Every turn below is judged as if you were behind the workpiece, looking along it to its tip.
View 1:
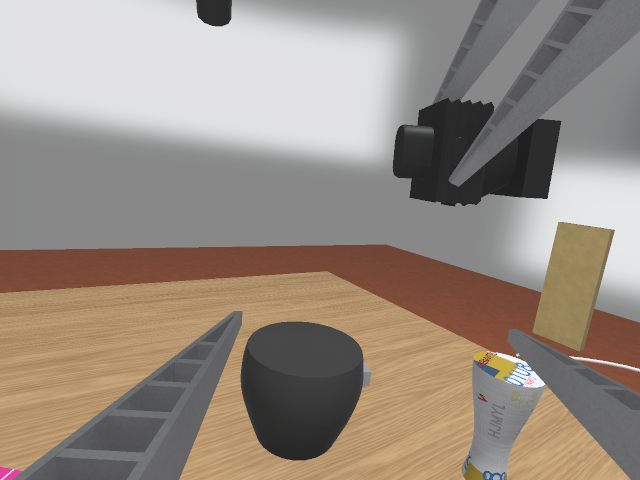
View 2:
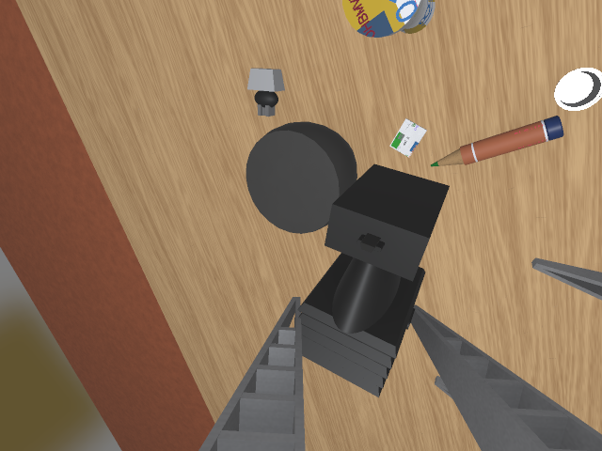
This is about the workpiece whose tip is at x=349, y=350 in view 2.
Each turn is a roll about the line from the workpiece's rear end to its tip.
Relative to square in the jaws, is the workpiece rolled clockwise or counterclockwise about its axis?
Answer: clockwise
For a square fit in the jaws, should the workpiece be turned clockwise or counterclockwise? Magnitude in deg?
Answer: counterclockwise, 27.4 degrees
